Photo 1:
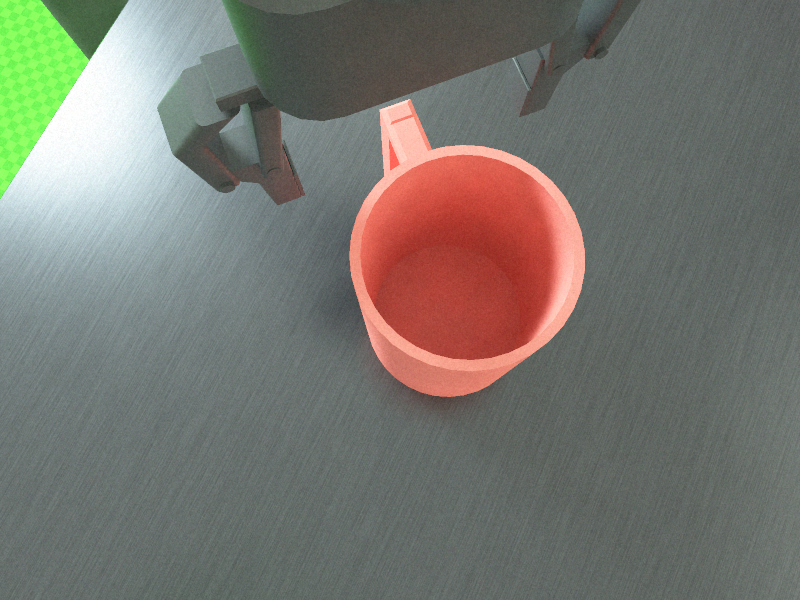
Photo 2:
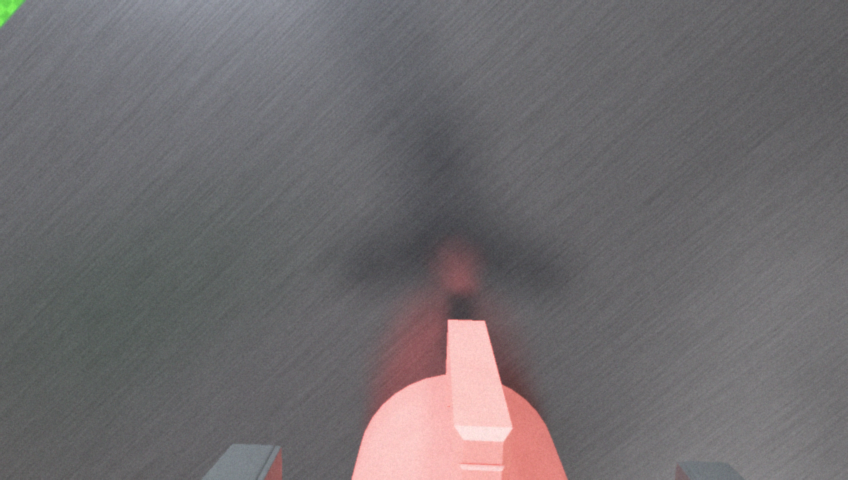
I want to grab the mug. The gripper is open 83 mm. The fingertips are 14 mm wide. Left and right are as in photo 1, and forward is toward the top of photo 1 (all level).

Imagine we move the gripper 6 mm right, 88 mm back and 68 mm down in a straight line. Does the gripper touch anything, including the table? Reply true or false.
true
